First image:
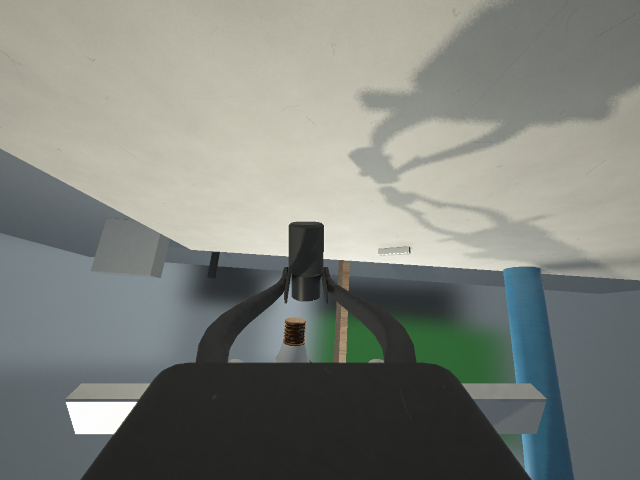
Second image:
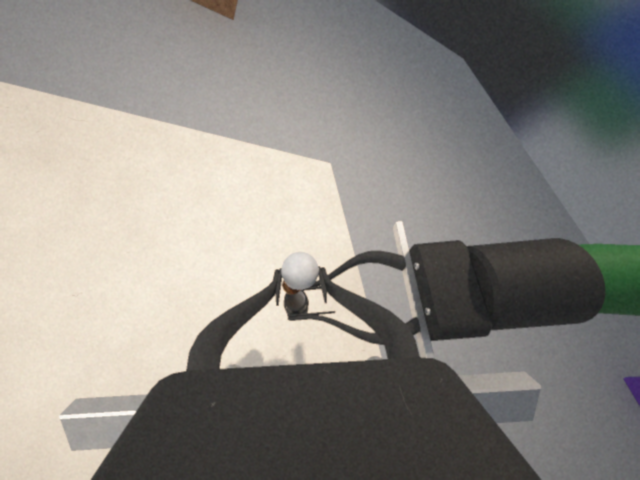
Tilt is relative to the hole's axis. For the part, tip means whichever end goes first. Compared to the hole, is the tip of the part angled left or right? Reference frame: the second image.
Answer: Left.
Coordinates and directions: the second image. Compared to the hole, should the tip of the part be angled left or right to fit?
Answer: Right.
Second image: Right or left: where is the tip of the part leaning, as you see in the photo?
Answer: left
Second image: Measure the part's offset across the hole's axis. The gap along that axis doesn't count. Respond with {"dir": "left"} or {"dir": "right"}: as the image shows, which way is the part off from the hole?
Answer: {"dir": "left"}
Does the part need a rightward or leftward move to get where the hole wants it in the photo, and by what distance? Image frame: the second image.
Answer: Rightward, 2.5 mm
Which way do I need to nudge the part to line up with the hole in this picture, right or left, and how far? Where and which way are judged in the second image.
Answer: Right, 2.5 mm
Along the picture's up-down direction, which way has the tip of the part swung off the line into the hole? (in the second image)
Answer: Downward
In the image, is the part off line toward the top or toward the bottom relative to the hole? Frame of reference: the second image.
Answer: Toward the top
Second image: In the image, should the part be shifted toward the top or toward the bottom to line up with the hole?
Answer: Toward the bottom
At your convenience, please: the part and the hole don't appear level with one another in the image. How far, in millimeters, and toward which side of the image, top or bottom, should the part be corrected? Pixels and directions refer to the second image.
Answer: Toward the bottom, 6.2 mm
